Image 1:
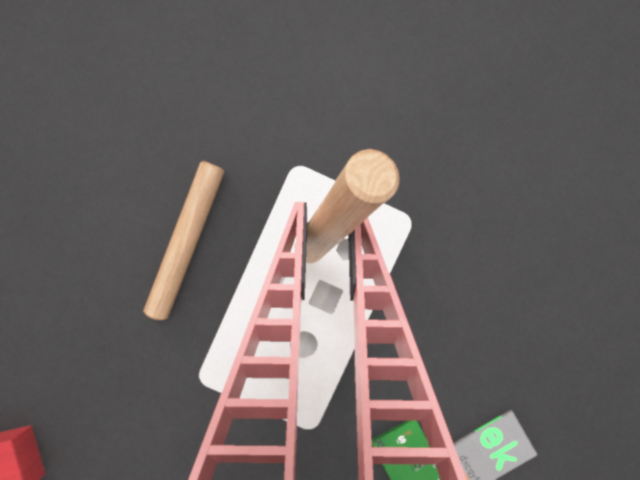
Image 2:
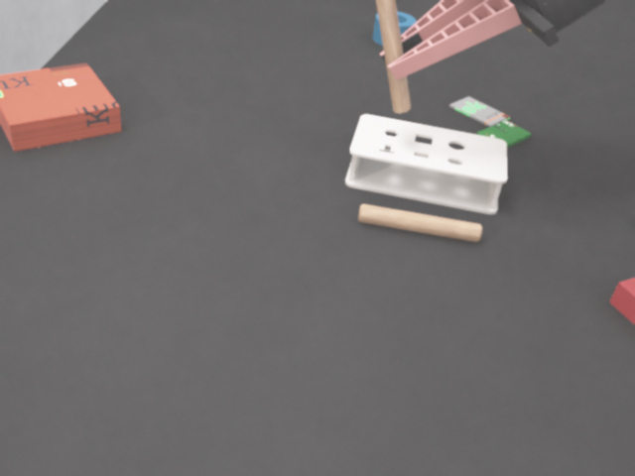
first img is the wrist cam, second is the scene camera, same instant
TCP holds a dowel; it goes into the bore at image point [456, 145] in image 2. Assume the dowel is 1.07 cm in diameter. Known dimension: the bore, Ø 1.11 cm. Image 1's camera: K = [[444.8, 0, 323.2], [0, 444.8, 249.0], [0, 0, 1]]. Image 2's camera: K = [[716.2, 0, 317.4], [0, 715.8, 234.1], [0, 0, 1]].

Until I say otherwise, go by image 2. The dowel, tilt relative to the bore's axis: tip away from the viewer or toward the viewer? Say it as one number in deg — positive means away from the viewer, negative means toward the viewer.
-3
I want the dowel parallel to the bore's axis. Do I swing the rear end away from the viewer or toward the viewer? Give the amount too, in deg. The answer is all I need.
3° toward
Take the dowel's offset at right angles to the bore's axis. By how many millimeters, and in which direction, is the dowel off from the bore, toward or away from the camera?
15.7 mm toward the camera
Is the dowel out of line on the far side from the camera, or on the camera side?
On the camera side, 15.7 mm.
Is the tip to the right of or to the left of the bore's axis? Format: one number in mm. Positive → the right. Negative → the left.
-37.3
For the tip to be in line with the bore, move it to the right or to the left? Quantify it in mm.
37.3 mm right
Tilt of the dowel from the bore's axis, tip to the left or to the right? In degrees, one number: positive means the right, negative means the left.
18
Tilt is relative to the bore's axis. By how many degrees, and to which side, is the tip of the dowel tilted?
18° to the right
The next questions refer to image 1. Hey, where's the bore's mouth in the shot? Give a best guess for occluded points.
(303, 344)
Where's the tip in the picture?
(309, 248)
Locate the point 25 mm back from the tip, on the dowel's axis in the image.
(324, 231)
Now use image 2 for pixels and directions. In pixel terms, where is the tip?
(402, 110)
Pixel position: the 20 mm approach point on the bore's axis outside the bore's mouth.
(463, 117)
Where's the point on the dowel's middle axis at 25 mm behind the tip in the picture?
(396, 70)
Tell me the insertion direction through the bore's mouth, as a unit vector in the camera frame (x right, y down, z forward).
[-0.10, 0.79, 0.61]
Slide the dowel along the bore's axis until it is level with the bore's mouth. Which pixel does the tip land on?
(395, 145)
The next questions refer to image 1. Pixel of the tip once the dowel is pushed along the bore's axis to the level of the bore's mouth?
(310, 244)
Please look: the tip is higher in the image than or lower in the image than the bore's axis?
Higher
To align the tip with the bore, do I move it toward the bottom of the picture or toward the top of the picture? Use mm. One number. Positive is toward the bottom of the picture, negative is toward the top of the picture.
40.4
